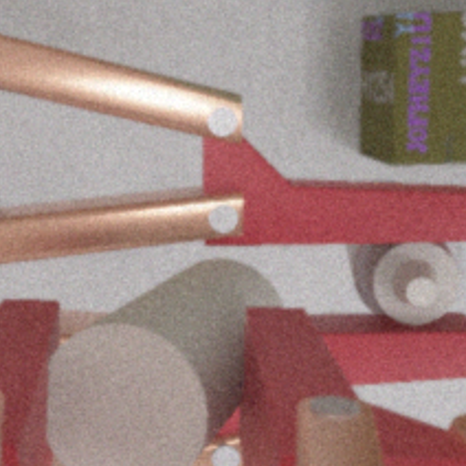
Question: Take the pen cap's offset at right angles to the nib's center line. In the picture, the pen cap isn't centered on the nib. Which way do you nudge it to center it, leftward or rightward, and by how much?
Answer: Rightward, 30.1 mm
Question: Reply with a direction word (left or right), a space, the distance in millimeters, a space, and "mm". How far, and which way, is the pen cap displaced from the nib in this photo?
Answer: left 30.1 mm
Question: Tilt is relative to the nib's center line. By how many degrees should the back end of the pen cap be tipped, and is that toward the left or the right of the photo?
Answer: 9°, toward the right.
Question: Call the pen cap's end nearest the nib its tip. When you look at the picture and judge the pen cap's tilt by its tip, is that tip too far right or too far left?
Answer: The tip is too far right.
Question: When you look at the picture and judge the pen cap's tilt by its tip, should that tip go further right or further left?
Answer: The tip should go further left.
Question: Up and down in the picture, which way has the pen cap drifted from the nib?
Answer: Down
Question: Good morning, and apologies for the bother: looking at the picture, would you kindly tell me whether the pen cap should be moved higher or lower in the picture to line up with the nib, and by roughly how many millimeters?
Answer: Higher, by 3.7 mm
